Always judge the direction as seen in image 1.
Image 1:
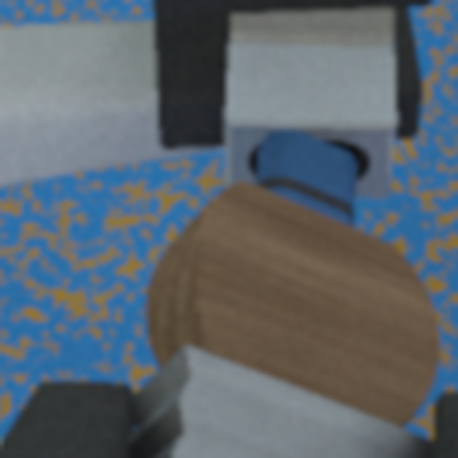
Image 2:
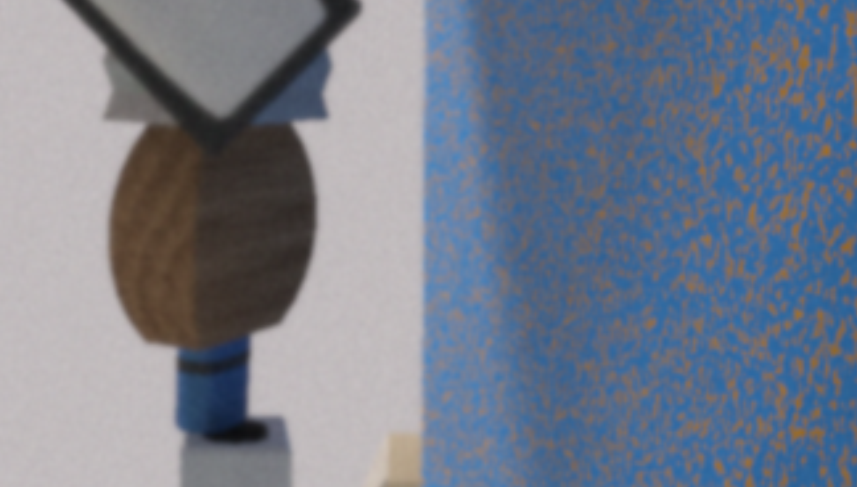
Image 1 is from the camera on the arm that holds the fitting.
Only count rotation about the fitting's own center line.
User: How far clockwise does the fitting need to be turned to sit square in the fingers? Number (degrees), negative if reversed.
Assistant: -30
